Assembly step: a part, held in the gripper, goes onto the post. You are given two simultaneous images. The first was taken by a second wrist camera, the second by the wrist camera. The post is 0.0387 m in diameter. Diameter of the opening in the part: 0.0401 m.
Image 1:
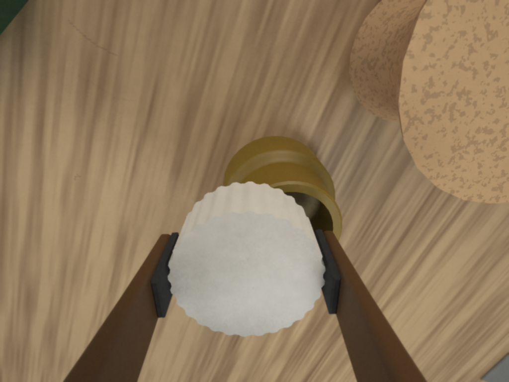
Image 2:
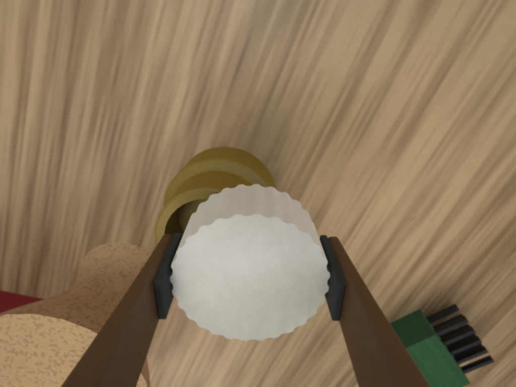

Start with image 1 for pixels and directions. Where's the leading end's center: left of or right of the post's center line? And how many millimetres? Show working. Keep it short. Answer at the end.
Leading end at (247, 241), post at (288, 233)
Gap along the axis ≈ 2.5 mm
Pushed straight on, it lands at (247, 237)
Its miss has a component of 40.9 px left
Scale that way ≈ 2.89 px/mm
Offset = 40.9 / 2.89 = 14.2 mm
Final answer: 14.2 mm left

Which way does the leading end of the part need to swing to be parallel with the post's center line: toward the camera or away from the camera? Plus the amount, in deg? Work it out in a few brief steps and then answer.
If it were straight, the part would be seen about 35° from end-on
It's seen about 34° from end-on
Its tail end leans 35 - 34 = 1° toward the camera, so its leading end points away from the camera
Final answer: 1° toward

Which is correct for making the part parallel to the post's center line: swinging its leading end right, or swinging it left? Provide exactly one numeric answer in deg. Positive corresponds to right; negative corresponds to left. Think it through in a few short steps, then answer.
Leading end at (247, 241)
10 mm back along its center line: (247, 259)
If it were straight, that would be at (249, 260)
The difference has a component of 1.6 px left
At about 3.25 px/mm, that's 1.6 / 3.25 = 0.5 mm
Its tail end leans asin(0.5 / 10) = 3° that way, so its leading end points right
Final answer: -3
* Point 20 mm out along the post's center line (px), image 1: (299, 272)
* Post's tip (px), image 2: (210, 241)
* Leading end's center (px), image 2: (250, 244)
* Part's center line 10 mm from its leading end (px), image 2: (250, 263)
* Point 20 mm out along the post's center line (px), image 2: (196, 278)
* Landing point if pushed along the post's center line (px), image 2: (251, 240)

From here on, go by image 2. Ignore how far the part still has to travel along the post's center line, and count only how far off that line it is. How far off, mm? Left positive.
-13.7 mm

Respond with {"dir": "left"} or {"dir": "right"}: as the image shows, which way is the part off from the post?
{"dir": "right"}
